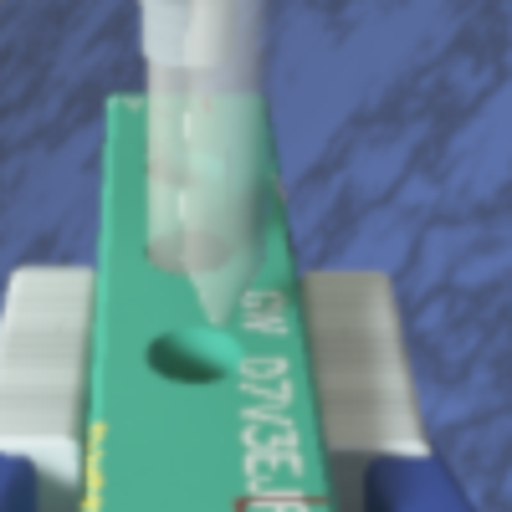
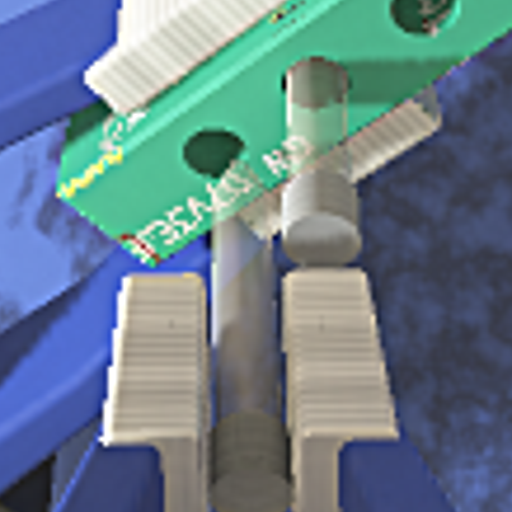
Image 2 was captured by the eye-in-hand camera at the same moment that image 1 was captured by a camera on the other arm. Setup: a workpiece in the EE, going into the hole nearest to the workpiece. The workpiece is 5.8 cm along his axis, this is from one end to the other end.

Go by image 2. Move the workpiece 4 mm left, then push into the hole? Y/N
No. Tilt the workpiece's tail end 2 degrees left, pivoting on its tip. Then make that move, and slide it straight in.
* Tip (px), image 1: (220, 319)
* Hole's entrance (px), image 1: (194, 355)
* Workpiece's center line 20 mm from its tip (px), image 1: (228, 132)
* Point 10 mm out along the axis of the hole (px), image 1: (194, 264)
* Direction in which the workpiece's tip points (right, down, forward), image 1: [-0.02, 0.95, 0.30]
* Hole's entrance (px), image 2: (215, 153)
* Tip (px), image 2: (240, 164)
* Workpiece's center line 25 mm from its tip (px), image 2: (244, 289)
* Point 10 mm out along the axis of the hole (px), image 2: (212, 199)
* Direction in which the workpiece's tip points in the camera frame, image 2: [0.02, -0.56, 0.83]
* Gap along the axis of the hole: 2 mm
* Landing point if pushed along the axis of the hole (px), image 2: (240, 154)
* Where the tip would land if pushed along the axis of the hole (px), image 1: (220, 339)

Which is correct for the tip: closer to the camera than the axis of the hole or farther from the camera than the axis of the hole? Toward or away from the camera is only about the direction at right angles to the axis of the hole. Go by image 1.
Farther

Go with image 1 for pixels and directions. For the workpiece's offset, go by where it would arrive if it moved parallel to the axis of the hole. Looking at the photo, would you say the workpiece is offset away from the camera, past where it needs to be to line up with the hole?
Yes

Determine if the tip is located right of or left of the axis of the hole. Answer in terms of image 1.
Right

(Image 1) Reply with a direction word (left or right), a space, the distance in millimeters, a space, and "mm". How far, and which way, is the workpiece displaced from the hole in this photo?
right 3 mm
